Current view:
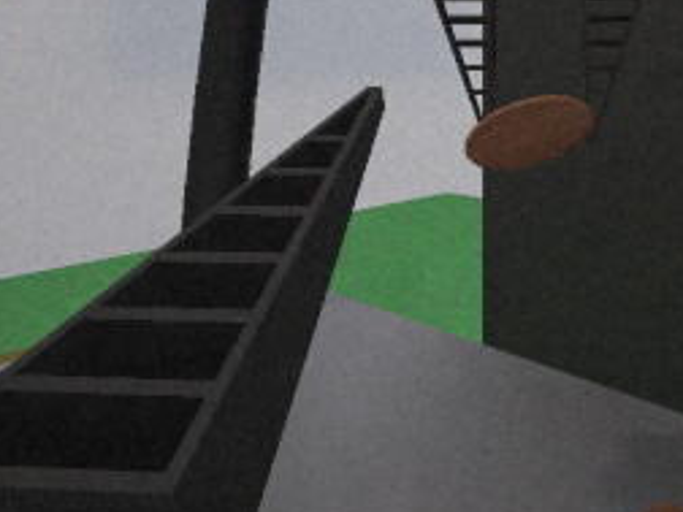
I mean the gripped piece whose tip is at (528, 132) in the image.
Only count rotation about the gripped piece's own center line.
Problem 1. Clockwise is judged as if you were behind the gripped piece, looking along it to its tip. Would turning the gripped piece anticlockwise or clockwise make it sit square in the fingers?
anticlockwise

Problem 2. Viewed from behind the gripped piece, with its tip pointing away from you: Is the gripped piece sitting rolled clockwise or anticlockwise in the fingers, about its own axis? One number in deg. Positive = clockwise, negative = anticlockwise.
16.6

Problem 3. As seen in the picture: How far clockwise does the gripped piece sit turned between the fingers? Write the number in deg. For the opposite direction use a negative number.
-16.6

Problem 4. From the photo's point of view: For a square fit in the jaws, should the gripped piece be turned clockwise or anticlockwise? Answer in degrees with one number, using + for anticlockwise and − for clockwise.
-16.6
